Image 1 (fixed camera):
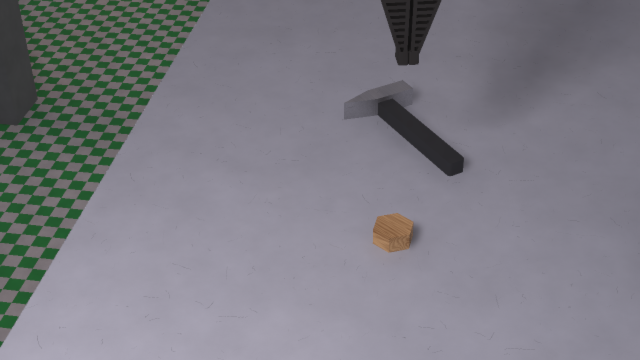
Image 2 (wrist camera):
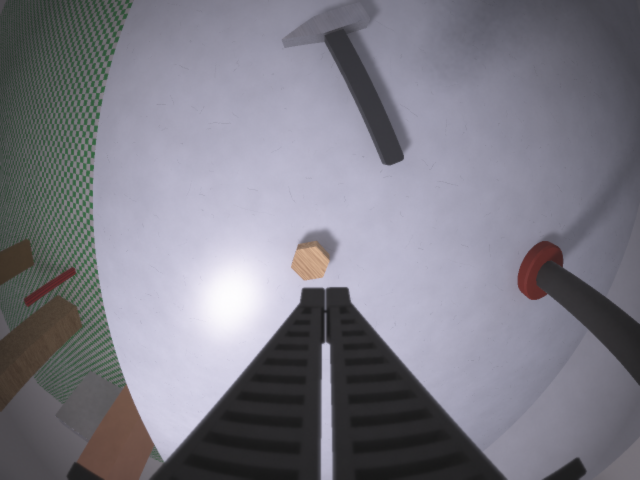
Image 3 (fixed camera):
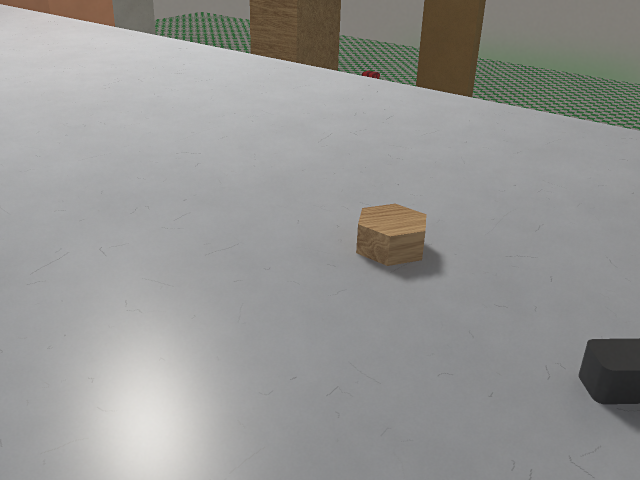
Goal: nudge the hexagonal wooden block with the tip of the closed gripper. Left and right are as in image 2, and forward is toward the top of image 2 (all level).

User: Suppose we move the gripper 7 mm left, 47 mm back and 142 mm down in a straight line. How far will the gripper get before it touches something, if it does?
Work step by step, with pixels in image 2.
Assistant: Path of the gripper's tip: (325, 306) to (317, 266)
Height above the table: 174 mm to 32 mm
Nothing is in the way.
Answer: All the way
